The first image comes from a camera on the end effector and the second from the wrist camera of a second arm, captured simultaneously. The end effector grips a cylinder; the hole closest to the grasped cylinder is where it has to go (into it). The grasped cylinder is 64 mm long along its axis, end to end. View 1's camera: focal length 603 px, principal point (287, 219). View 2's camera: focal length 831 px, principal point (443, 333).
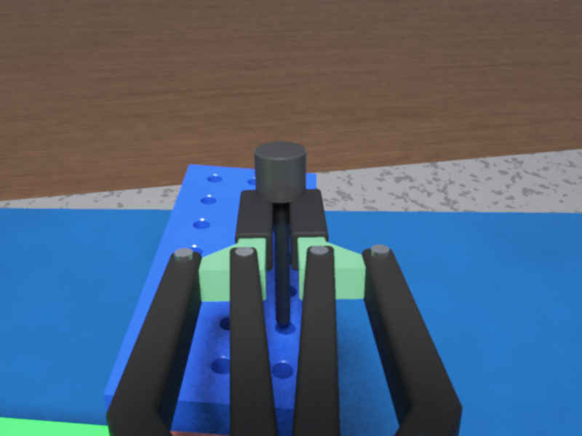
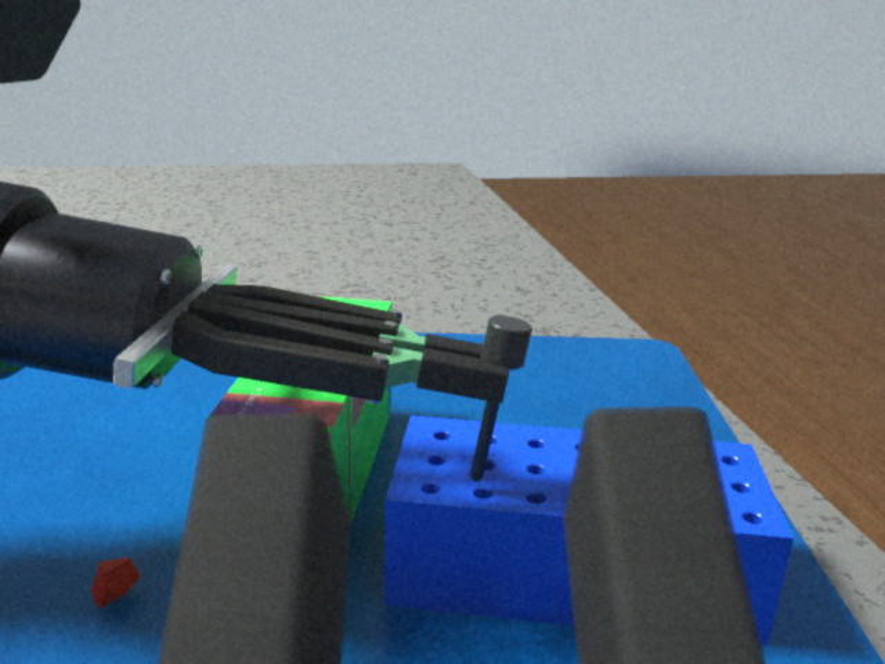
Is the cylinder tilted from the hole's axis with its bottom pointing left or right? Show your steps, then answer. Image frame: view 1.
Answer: Bottom at (283, 323)
50 mm back along its center line: (280, 190)
If it were straight, that would be at (292, 202)
The difference has a component of 12.4 px left
At about 3.29 px/mm, that's 12.4 / 3.29 = 3.8 mm
Its top leans asin(3.8 / 50) = 4° that way, so its bottom points right
Answer: right
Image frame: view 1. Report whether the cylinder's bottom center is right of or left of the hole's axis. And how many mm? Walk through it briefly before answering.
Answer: Bottom at (283, 323), hole at (285, 326)
Gap along the axis ≈ 4.5 mm
Pushed straight in, it lands at (282, 332)
Its miss has a component of 2.5 px left
Scale that way ≈ 2.84 px/mm
Offset = 2.5 / 2.84 = 0.9 mm
Answer: 0.9 mm left
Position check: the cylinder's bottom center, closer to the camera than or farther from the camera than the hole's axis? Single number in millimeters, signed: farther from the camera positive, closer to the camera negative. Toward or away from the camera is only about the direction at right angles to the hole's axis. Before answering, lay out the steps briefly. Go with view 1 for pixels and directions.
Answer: View 1: bottom at (283, 323), hole at (285, 326)
View 2: bottom at (475, 480), hole at (482, 492)
Let g be the gap along the axis, d the offset away from view 1's camera, and s the offset to the right in view 1
s ≈ -0.9 mm
In view 1 it looks 1.0 mm out along the axis: 0.72 g + 0.7 d = 1.0
In view 2 it looks -3.1 mm across the axis (right is positive): 1.0 d - 0.03 s = -3.1
Solving: g = 4.4 mm, d = -3.1 mm
Answer: -3.1
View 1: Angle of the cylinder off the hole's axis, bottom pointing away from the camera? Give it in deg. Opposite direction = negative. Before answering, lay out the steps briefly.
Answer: Bottom at (283, 323)
50 mm back along its center line: (280, 190)
If it were straight, that would be at (292, 202)
The difference has a component of 12.1 px farther from the camera
At about 1.74 px/mm, that's 12.1 / 1.74 = 7.0 mm
Its top leans asin(7.0 / 50) = 8° that way, so its bottom points closer to the camera
Answer: -8
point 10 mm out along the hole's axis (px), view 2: (484, 470)
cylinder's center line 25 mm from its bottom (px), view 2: (488, 421)
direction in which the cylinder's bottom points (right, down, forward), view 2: [-0.18, 0.92, 0.33]
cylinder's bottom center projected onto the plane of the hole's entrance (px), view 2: (474, 490)
